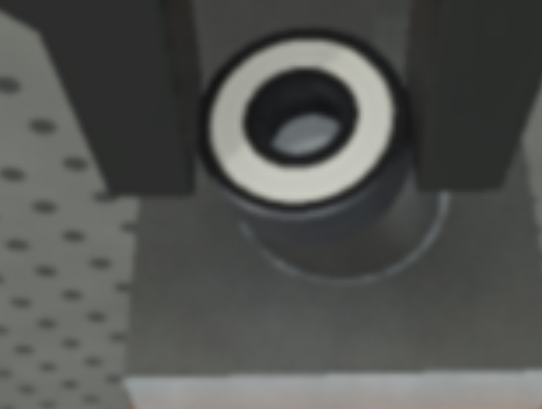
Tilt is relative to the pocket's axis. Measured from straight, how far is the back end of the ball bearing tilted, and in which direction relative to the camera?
5.5°, toward the camera
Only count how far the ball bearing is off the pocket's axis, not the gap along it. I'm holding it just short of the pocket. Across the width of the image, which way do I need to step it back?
To the right.
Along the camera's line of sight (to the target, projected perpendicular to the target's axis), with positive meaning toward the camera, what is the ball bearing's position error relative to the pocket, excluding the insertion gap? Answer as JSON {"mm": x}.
{"mm": 0.7}
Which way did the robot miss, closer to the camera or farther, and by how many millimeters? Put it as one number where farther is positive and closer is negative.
-0.7 mm
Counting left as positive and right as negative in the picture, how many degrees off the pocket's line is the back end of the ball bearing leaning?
7.5°
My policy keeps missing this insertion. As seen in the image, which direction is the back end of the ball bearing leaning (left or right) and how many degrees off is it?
Left, 7.5 degrees
